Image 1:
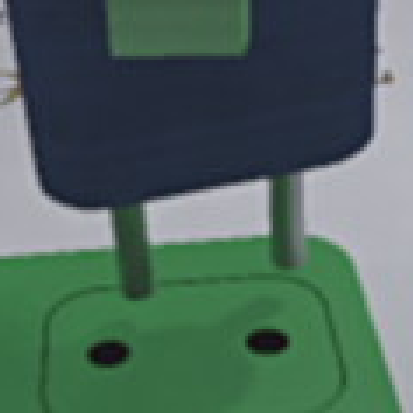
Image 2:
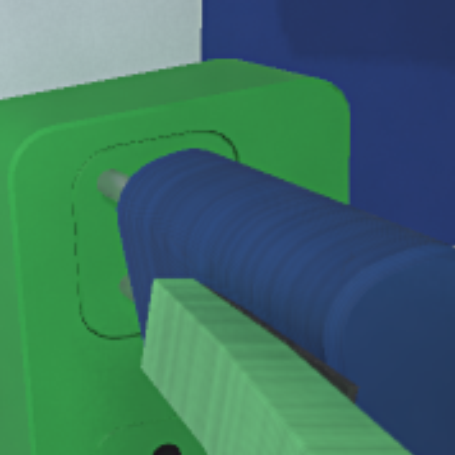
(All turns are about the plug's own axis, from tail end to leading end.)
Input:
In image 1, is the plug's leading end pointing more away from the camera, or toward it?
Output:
away
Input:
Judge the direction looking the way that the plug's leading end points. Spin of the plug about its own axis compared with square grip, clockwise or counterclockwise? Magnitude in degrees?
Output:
counterclockwise, 19 degrees
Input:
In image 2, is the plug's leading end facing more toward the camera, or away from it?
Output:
away
